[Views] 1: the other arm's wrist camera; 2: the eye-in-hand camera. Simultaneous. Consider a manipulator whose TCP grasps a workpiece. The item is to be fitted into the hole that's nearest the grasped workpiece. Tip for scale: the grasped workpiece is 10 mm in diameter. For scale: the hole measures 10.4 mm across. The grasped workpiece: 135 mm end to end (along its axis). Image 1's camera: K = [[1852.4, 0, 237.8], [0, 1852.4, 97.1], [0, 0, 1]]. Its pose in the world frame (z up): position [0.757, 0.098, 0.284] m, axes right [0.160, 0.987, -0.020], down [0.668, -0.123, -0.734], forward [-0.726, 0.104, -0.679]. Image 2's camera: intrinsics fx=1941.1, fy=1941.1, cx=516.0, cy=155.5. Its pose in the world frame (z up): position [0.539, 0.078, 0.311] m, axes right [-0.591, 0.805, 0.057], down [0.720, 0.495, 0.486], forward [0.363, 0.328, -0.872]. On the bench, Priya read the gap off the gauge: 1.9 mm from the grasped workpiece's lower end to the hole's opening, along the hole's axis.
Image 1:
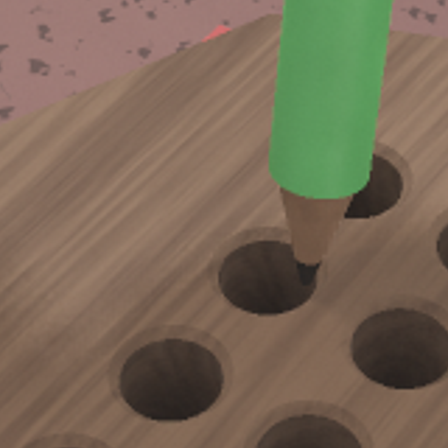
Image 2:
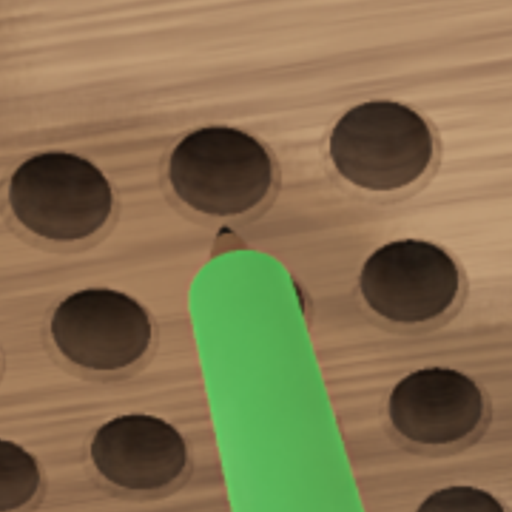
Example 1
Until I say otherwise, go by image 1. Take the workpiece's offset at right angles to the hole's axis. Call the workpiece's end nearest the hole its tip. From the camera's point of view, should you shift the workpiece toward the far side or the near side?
The far side

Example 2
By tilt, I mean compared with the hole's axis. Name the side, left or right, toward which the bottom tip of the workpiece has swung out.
left

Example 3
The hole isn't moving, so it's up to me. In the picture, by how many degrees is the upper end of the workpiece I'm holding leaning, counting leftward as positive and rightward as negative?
-5°

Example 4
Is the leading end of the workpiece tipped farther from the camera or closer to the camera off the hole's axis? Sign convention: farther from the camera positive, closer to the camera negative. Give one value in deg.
-11

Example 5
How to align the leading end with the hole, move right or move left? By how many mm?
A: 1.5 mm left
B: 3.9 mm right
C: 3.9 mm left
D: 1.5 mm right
C

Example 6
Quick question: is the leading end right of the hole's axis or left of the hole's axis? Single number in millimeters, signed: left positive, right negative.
-3.9
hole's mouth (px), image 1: (267, 270)
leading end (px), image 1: (305, 282)
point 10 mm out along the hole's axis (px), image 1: (267, 203)
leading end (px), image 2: (223, 230)
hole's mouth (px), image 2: (219, 176)
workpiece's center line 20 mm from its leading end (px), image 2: (249, 327)
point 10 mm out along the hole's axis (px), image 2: (211, 228)
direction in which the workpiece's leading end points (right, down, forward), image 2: [-0.25, -0.42, 0.87]
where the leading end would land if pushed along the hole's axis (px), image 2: (225, 220)
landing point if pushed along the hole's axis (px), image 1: (305, 295)

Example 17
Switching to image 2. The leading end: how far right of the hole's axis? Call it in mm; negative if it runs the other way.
1.2

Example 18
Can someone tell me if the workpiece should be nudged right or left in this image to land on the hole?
It should be nudged left.
